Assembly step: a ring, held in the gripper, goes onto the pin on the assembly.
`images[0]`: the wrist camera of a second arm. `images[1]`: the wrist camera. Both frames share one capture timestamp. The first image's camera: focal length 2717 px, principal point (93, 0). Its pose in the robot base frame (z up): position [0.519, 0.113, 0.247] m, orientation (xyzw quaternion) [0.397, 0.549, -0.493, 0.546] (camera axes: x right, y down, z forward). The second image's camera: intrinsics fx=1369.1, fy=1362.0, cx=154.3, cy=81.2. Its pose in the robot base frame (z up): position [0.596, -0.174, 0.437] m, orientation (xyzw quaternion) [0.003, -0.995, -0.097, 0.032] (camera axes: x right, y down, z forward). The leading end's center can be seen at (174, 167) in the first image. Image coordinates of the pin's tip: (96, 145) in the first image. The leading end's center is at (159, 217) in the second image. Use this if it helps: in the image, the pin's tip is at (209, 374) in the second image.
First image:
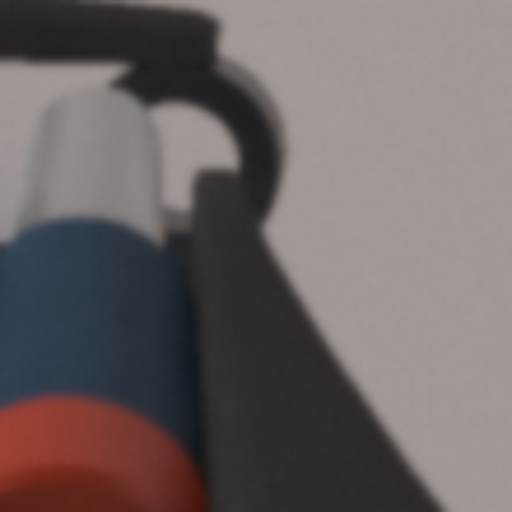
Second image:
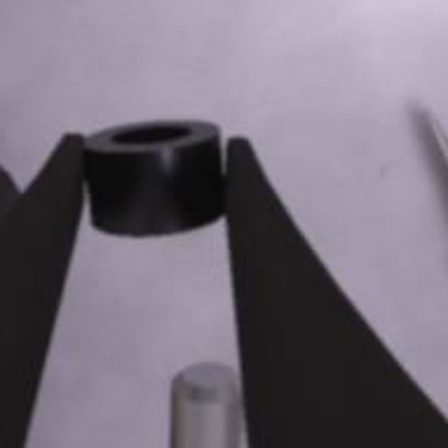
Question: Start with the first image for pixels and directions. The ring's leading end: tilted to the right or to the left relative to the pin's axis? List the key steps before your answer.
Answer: Leading end at (174, 167)
10 mm back along its center line: (184, 151)
If it were straight, that would be at (173, 138)
The difference has a component of 10.5 px to the right
At about 10.88 px/mm, that's 10.5 / 10.88 = 1.0 mm
Its rear end leans asin(1.0 / 10) = 6° that way, so its leading end points to the left
Answer: Left
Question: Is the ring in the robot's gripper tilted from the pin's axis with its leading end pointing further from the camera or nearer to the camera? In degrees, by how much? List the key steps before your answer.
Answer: Leading end at (174, 167)
10 mm back along its center line: (184, 151)
If it were straight, that would be at (173, 138)
The difference has a component of 12.2 px further from the camera
At about 10.52 px/mm, that's 12.2 / 10.52 = 1.2 mm
Its rear end leans asin(1.2 / 10) = 7° that way, so its leading end points nearer to the camera
Answer: 7 degrees nearer
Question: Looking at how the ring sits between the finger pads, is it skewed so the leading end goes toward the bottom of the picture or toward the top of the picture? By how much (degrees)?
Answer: 7 degrees up
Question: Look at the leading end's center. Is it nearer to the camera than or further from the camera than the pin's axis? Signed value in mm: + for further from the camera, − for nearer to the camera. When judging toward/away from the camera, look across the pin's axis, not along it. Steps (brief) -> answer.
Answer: The first image: leading end at (174, 167), pin at (96, 145)
The second image: leading end at (159, 217), pin at (209, 374)
Let g be the gap along the axis, d the offset away from the first image's camera, and s the offset to the right in the first image
s ≈ 6.7 mm
In the first image it looks -1.4 mm out along the axis: 0.26 g - 0.96 d + 0.06 s = -1.4
In the second image it looks 20.8 mm out along the axis: 0.88 g - 0.02 d + 0.47 s = 20.8
Solving: g = 20.2 mm, d = 7.4 mm
Answer: 7.4
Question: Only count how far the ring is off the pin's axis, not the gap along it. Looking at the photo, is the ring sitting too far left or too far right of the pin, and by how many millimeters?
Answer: Too far right, 6.7 mm
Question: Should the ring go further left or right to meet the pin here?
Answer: left
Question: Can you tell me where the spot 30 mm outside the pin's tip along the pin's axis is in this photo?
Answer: (102, 60)
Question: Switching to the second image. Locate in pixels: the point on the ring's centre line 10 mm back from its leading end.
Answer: (152, 146)
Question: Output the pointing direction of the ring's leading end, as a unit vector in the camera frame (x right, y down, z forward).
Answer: [0.10, 0.98, 0.17]
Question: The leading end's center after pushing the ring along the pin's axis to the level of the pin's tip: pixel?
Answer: (156, 350)
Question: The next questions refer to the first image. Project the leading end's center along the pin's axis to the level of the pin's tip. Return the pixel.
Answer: (176, 234)
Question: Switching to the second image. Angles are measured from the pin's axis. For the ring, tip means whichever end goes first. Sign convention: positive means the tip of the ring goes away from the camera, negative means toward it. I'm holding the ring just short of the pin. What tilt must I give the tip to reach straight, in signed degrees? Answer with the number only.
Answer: 5
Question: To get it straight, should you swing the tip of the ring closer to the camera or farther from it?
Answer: farther
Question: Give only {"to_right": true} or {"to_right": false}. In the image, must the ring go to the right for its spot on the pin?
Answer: {"to_right": true}
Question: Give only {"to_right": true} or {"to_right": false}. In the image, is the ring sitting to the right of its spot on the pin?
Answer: {"to_right": false}
